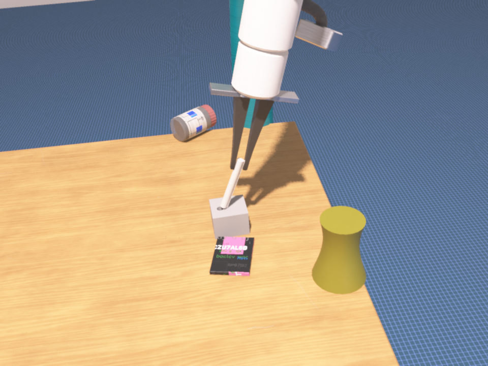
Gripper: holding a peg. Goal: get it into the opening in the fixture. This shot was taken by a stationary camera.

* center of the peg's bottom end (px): (223, 206)
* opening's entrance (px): (220, 208)
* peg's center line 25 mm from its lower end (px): (229, 191)
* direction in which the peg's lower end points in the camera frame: [-0.31, 0.80, 0.51]
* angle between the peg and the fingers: 7.8°
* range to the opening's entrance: 64.2 cm
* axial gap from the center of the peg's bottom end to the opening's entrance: 3.2 mm
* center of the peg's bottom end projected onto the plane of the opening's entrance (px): (223, 208)
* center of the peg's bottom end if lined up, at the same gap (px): (219, 206)
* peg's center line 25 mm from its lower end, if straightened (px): (221, 190)
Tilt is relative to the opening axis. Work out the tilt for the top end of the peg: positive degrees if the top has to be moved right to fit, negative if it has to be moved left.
-21.8°
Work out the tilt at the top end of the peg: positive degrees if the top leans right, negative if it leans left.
+21.8°
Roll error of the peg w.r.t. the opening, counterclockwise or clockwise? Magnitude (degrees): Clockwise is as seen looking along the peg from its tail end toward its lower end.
Hard to tell from this view: somewhere between 42.0° clockwise and 9.0° counterclockwise. A closer look or another angle would help.
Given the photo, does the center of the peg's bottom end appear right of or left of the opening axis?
right
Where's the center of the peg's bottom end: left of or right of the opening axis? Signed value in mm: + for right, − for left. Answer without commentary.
4.5
